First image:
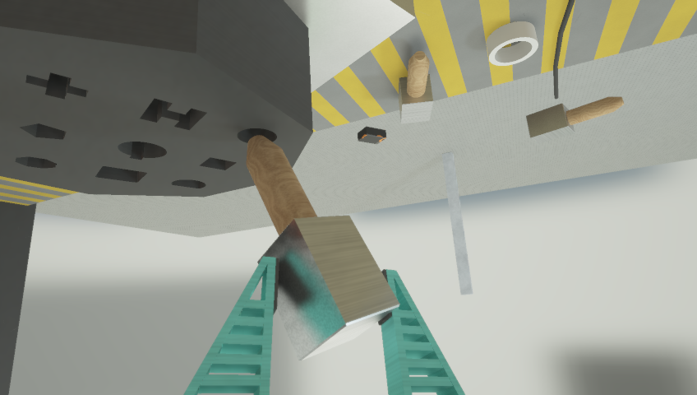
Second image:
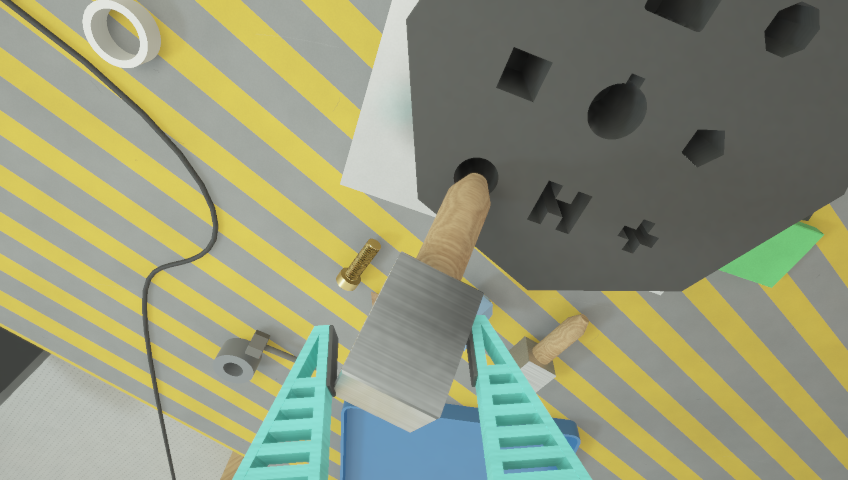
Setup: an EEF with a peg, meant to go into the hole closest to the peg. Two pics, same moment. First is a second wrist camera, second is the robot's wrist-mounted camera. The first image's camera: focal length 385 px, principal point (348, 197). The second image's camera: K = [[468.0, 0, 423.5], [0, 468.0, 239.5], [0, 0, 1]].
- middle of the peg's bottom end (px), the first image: (256, 141)
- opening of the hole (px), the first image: (257, 136)
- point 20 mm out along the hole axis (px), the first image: (257, 185)
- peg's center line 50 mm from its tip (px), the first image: (309, 248)
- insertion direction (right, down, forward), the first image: [-0.06, -0.96, 0.25]
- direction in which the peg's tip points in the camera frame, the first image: [-0.46, -0.79, 0.42]
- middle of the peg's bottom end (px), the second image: (476, 181)
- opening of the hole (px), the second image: (475, 178)
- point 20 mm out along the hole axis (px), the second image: (477, 206)
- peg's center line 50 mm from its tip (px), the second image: (424, 302)
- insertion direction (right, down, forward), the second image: [0.07, -0.55, 0.83]
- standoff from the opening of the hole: 2.2 mm
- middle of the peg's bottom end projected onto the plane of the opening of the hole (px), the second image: (476, 178)
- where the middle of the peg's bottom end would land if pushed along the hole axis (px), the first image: (256, 136)

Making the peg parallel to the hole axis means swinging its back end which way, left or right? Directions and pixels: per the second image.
right

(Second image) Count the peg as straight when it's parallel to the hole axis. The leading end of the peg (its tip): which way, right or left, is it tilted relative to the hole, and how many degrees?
Right, 19.2°

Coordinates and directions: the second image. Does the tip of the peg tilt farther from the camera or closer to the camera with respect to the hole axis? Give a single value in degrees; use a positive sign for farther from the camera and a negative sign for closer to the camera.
-18.8

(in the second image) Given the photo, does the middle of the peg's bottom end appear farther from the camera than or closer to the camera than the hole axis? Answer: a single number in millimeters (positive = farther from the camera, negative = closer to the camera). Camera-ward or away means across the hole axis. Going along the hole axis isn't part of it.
0.0
